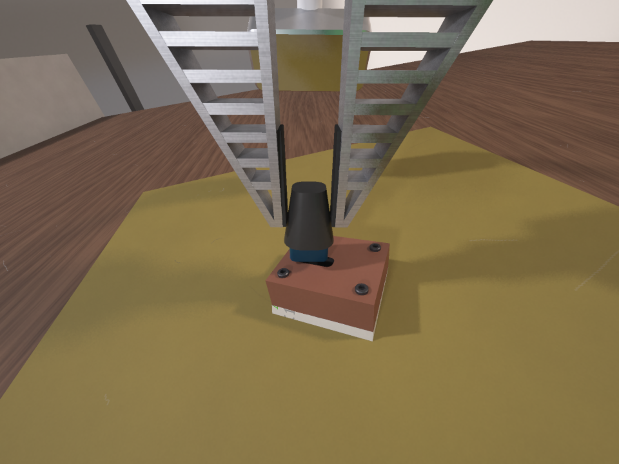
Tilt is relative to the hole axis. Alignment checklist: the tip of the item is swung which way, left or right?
left

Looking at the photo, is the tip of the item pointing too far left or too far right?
It's pointing too far left.

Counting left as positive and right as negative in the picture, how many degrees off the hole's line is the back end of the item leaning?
-7°

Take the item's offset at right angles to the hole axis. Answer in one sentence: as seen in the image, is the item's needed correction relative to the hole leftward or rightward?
Its needed correction is rightward.

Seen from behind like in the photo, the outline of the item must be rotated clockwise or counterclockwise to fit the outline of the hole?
clockwise

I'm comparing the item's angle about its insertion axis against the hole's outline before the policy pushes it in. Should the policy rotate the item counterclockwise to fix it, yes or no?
No.
